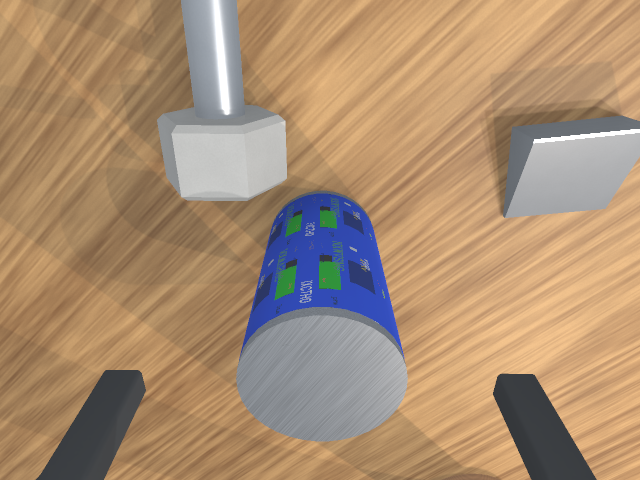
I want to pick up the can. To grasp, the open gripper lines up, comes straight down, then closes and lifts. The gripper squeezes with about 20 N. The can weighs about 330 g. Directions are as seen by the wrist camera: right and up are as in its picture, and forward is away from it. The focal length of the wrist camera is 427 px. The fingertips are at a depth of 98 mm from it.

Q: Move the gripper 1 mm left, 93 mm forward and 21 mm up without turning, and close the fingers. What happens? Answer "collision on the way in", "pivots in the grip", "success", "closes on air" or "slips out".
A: slips out

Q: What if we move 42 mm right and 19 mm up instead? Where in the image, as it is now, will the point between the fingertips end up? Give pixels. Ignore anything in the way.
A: [504, 297]

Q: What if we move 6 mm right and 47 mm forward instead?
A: [338, 336]

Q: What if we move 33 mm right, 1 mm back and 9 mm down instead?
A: [465, 422]
